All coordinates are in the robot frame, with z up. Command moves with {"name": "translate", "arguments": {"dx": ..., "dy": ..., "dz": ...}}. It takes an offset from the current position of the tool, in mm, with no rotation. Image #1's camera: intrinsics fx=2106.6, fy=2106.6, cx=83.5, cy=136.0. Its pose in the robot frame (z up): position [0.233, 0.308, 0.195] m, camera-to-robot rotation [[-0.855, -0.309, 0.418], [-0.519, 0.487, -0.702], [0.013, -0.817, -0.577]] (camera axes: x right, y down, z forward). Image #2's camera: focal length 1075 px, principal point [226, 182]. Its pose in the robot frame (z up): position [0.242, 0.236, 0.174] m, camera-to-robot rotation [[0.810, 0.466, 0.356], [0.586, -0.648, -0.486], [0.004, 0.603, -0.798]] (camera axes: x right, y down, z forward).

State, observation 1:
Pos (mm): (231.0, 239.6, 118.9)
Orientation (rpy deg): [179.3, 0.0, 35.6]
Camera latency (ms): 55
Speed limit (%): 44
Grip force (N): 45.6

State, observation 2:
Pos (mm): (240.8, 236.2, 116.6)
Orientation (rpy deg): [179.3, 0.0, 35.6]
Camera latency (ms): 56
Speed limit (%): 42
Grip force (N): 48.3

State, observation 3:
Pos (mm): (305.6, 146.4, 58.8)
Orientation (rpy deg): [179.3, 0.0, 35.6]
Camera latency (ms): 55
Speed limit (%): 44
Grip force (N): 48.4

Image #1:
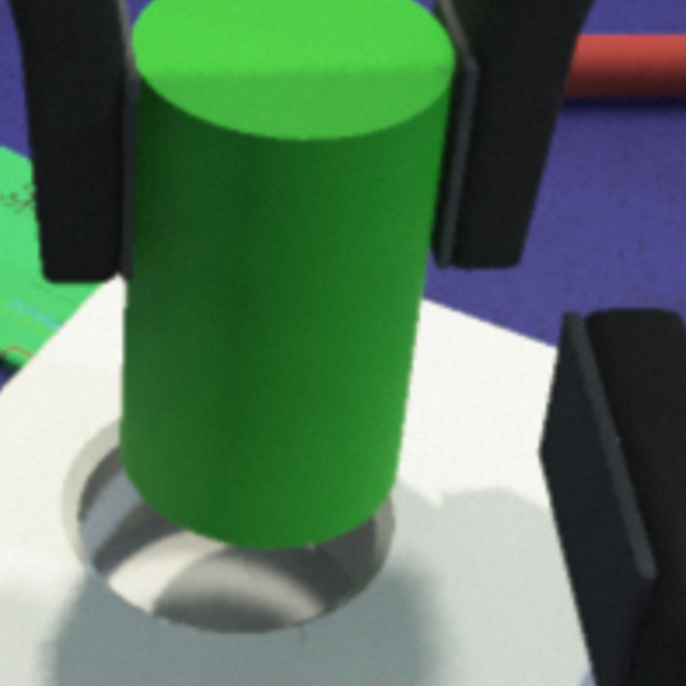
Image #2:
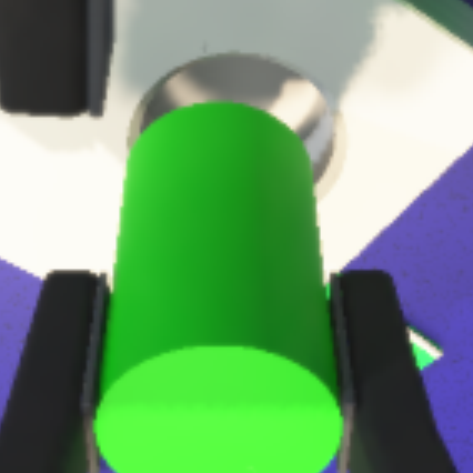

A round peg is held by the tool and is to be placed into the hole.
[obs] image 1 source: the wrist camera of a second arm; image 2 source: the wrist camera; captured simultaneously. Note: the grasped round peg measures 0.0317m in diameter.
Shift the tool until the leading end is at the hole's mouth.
{"name": "translate", "arguments": {"dx": 2.4, "dy": 2.3, "dz": -8.7}}
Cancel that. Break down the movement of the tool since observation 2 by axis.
(64.8, -89.8, -57.8)
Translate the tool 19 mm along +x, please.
{"name": "translate", "arguments": {"dx": 19.0, "dy": 0.0, "dz": 0.0}}
